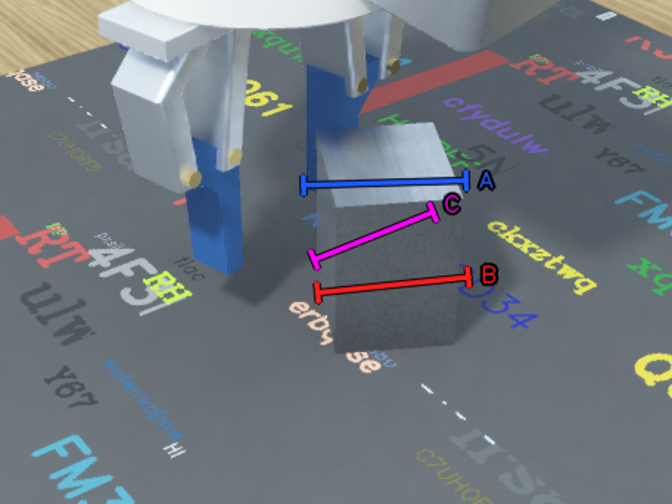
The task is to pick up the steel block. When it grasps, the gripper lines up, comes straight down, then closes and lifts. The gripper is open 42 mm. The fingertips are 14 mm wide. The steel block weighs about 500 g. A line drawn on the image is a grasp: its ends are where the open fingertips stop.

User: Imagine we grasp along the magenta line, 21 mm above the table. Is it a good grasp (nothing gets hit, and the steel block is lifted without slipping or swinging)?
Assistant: No
